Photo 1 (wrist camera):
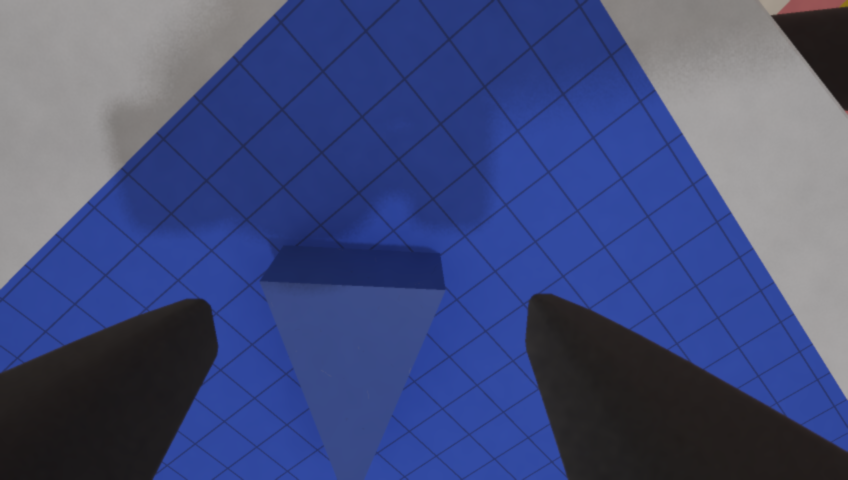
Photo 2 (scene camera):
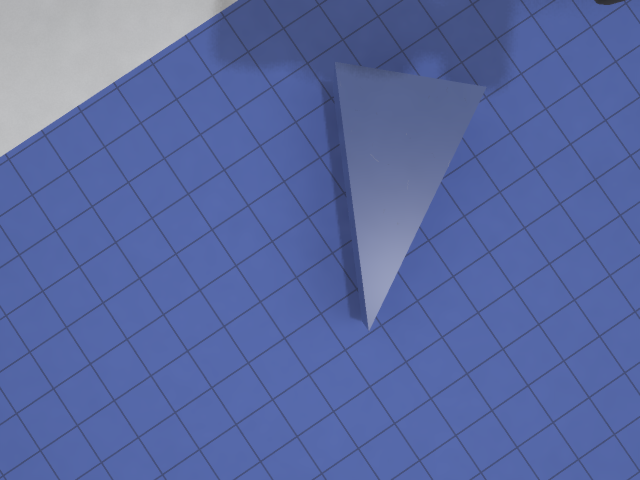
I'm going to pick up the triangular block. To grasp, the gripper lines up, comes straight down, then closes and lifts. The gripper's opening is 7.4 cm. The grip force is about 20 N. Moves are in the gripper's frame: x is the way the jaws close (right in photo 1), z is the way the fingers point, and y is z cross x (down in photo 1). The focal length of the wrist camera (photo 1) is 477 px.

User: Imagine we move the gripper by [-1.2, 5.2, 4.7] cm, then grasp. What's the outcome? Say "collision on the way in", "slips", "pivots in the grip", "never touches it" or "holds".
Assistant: never touches it

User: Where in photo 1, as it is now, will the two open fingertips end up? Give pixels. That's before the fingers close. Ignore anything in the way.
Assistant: [253, 382] and [455, 378]

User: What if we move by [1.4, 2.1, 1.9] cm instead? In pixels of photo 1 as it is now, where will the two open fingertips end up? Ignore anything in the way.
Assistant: [301, 353] and [556, 348]

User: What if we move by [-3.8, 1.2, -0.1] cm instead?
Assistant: [60, 376] and [367, 371]

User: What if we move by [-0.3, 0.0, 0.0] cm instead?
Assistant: [202, 325] and [515, 320]

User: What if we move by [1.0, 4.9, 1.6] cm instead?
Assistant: [295, 436] and [536, 431]
